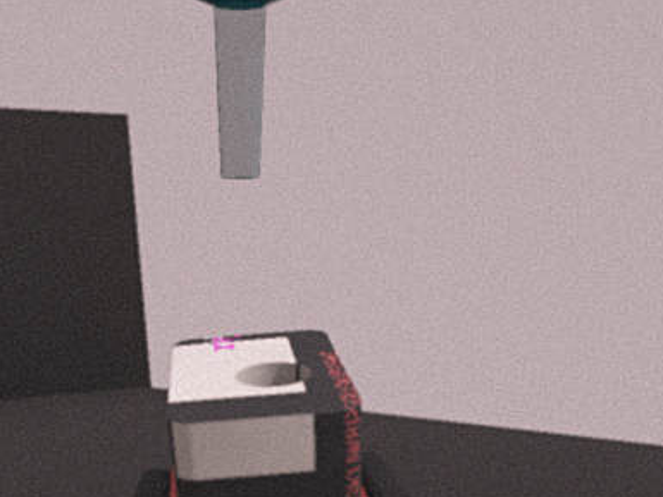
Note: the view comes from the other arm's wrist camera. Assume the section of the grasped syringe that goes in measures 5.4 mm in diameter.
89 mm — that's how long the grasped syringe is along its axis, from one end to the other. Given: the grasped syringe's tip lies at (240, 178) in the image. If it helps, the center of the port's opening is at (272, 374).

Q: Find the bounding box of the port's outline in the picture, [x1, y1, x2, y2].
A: [234, 362, 311, 387]
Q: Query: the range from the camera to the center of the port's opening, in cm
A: 9.7 cm
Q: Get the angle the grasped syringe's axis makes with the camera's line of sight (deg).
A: 88°
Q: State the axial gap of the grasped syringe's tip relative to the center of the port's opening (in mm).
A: 21 mm
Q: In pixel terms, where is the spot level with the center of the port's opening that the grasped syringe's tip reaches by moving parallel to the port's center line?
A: (251, 365)
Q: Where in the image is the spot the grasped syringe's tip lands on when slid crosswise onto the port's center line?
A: (263, 180)
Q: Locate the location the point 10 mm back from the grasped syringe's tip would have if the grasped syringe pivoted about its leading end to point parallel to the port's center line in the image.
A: (234, 75)
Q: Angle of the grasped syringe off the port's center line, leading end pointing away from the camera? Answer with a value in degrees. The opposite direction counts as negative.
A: -4
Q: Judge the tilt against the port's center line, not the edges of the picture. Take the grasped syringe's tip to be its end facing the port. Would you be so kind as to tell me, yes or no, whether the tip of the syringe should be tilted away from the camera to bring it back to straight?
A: Yes
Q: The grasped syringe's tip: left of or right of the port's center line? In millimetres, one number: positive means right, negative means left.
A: -2
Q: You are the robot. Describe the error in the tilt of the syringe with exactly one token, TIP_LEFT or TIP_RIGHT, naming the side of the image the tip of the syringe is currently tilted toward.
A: TIP_LEFT
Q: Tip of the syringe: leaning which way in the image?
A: Left
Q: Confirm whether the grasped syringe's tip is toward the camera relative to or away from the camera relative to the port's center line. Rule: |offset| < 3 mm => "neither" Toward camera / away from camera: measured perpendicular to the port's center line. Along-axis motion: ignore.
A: away
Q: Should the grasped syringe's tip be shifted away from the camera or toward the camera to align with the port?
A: toward
